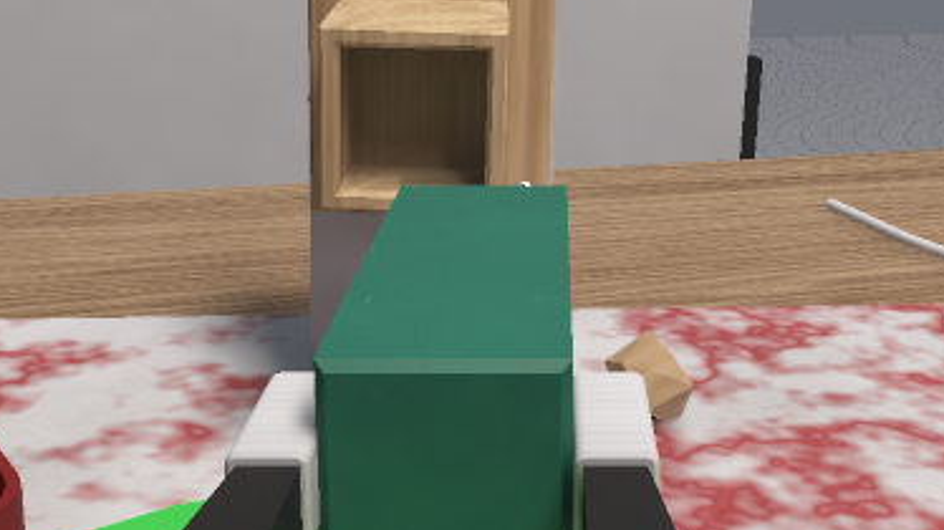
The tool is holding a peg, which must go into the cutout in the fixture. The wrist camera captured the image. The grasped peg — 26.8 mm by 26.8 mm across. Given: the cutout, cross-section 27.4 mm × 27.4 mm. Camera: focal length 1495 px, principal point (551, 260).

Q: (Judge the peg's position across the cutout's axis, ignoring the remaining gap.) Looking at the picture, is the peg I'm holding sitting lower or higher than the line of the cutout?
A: lower
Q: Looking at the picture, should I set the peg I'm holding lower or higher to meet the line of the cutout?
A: higher
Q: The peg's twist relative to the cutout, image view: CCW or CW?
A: CCW
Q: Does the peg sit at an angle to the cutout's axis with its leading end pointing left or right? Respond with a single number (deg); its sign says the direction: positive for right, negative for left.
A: 2
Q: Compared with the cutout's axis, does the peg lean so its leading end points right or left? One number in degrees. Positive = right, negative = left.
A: 2
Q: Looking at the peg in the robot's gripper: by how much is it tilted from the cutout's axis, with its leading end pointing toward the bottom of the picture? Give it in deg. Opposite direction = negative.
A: 3
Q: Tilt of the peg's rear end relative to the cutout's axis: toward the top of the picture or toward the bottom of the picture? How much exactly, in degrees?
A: 3° up
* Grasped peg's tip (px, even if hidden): (485, 264)
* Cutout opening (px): (412, 122)
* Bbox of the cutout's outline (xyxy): [338, 46, 488, 195]
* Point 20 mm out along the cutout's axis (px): (406, 146)
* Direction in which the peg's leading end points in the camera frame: [0.00, -0.25, 0.97]
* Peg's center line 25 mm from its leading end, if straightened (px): (483, 314)
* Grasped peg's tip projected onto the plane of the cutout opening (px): (487, 202)
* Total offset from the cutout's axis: 20.7 mm
